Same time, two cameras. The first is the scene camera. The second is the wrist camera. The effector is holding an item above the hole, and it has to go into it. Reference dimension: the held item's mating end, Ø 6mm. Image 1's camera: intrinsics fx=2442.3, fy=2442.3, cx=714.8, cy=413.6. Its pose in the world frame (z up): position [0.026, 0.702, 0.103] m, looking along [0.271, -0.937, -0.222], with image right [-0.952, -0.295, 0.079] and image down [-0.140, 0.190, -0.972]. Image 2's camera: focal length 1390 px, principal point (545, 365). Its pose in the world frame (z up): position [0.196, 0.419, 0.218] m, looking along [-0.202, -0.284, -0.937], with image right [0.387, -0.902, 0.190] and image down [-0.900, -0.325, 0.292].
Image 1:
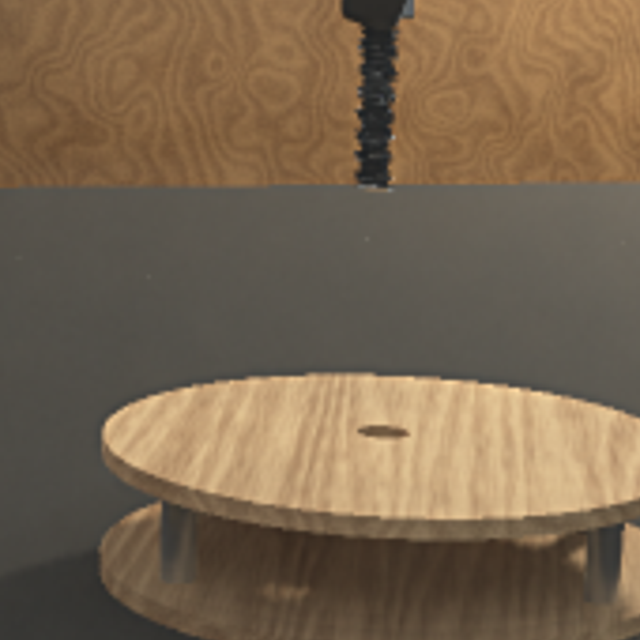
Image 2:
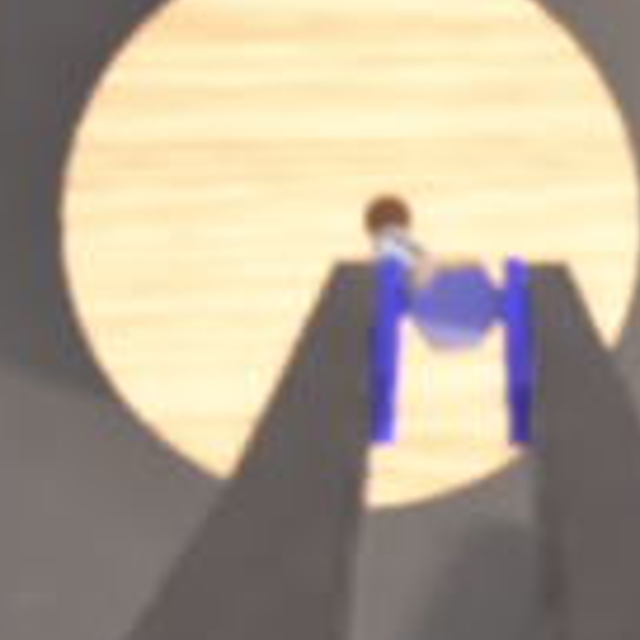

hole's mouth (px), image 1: (383, 432)
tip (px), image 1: (372, 189)
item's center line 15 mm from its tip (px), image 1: (377, 80)
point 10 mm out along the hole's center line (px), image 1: (386, 363)
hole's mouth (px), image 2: (387, 219)
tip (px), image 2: (392, 252)
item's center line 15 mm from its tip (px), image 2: (424, 279)
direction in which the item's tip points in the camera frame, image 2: [-0.33, -0.27, 0.90]
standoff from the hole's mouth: 35.1 mm
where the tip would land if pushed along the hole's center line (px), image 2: (371, 199)
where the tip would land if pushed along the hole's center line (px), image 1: (360, 434)

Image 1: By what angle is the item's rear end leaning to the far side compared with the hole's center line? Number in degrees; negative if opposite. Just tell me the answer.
9

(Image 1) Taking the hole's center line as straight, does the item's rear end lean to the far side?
yes

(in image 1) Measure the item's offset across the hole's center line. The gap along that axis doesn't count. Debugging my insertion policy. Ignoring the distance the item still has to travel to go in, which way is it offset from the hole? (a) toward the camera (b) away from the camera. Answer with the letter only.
a

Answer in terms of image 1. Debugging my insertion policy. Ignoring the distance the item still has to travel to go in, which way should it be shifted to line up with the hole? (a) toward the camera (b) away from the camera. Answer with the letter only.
b

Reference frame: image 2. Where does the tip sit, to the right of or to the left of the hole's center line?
left
